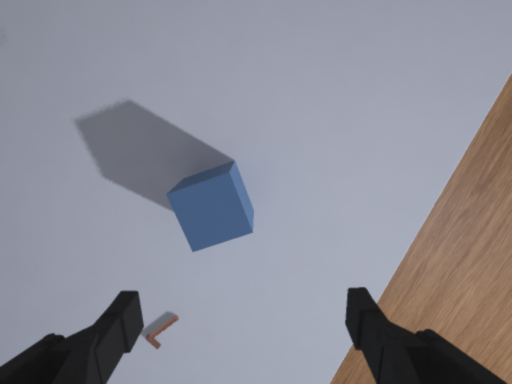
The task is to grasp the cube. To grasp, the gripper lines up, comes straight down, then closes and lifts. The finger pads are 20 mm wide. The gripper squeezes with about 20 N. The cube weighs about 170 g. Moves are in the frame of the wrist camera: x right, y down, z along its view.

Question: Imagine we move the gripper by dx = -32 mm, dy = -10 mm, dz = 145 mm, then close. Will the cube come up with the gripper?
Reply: No.

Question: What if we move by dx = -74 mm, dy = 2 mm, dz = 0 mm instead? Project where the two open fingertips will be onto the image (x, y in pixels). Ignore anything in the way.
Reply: (2, 312) and (204, 310)

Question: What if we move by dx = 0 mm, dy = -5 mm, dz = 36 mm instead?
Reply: (164, 278) and (328, 275)

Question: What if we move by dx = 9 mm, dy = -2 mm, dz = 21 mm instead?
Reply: (170, 290) and (349, 287)

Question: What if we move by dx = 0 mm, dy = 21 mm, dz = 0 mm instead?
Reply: (141, 348) and (345, 346)

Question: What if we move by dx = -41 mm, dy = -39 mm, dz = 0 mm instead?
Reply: (64, 234) and (267, 231)

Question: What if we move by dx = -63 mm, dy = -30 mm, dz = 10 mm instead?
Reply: (37, 248) and (227, 245)
